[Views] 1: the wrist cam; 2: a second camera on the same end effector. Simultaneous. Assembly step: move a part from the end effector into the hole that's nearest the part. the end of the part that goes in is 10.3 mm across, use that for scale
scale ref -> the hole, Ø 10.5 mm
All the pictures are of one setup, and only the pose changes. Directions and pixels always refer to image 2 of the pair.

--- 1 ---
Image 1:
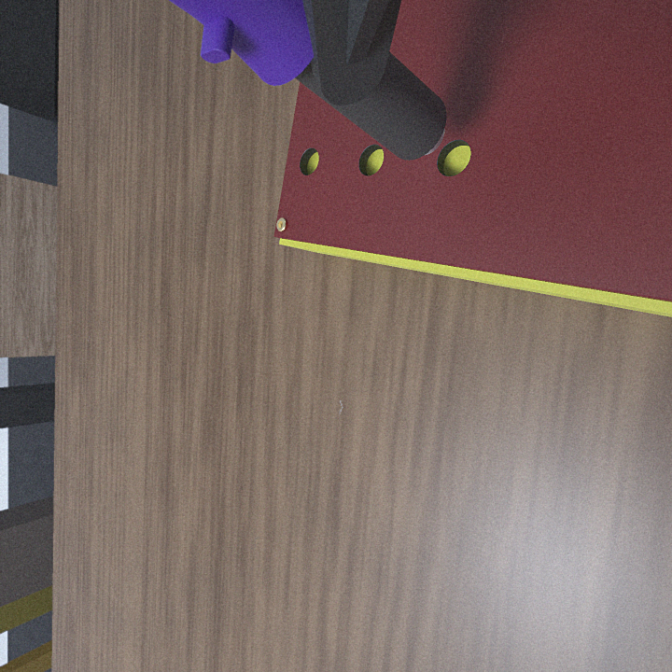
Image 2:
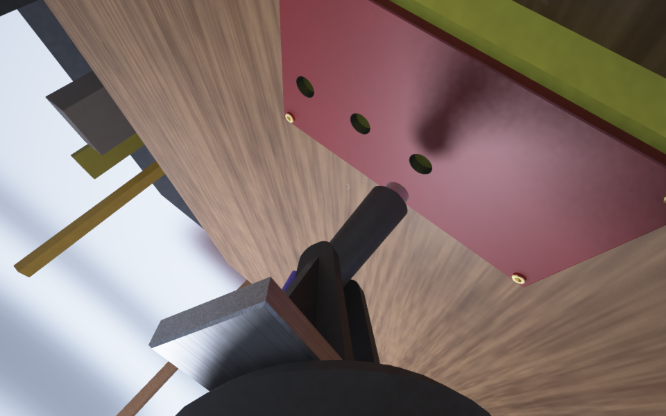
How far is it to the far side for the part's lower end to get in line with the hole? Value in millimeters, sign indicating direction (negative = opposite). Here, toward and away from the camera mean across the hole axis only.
0
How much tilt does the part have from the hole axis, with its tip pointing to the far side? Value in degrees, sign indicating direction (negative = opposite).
0.0
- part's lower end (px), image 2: (397, 191)

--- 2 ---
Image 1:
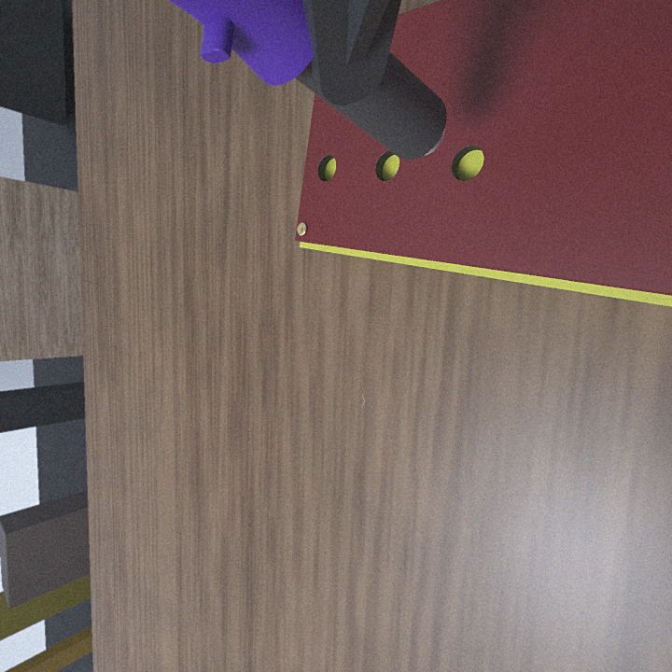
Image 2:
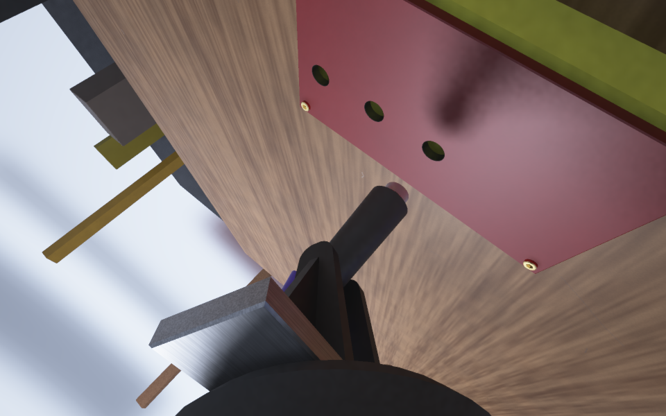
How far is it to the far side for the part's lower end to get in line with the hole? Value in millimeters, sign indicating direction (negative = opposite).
0
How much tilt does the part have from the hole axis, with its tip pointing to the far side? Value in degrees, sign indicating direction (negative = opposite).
2.7
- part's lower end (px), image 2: (397, 191)

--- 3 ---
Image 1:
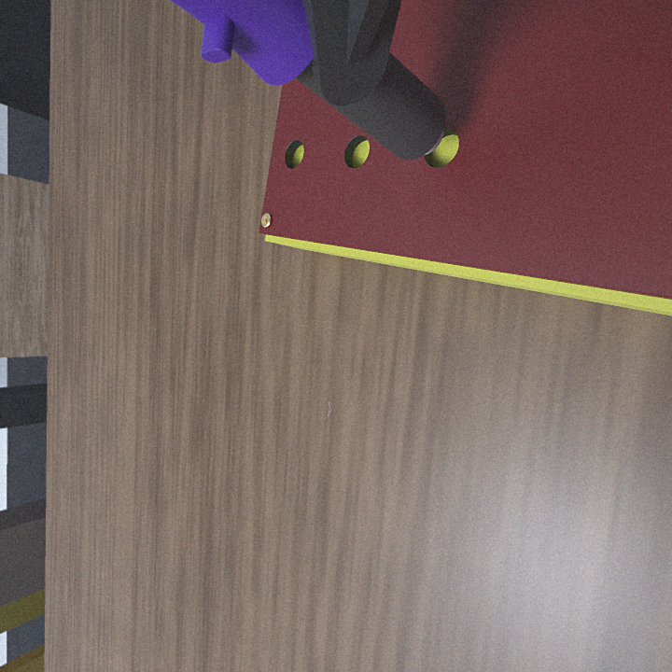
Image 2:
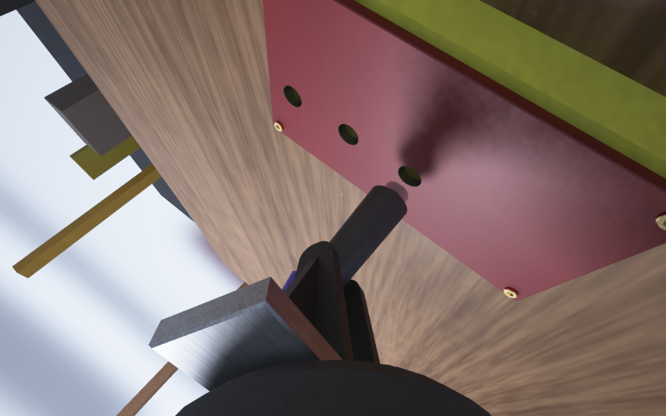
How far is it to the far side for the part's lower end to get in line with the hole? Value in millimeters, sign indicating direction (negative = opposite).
0
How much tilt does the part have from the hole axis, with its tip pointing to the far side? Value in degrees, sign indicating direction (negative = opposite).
0.1
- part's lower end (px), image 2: (397, 190)

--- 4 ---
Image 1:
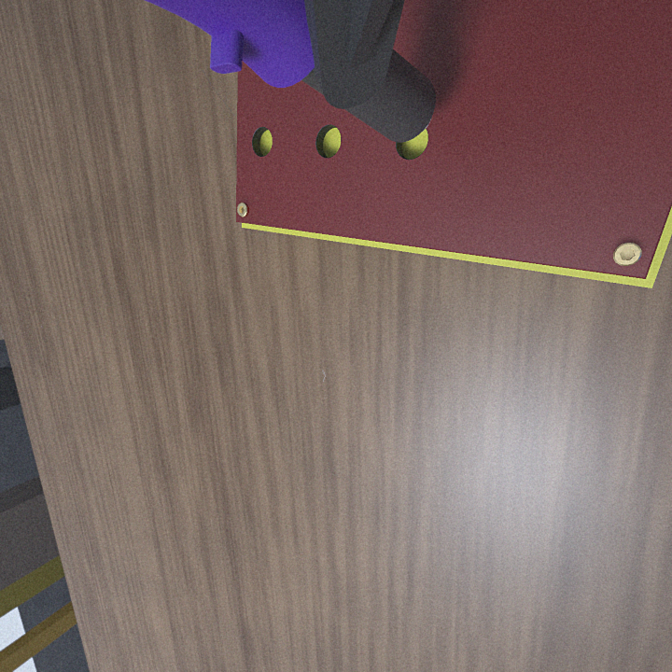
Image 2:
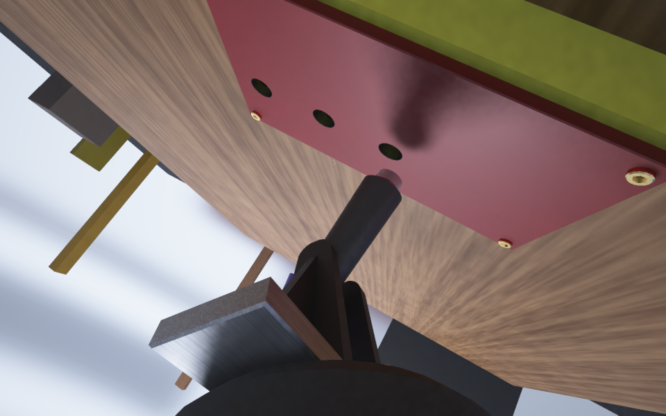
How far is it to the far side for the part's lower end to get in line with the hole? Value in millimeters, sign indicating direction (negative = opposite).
5
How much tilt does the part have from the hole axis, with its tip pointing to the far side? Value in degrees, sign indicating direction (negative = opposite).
3.7
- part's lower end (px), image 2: (390, 177)
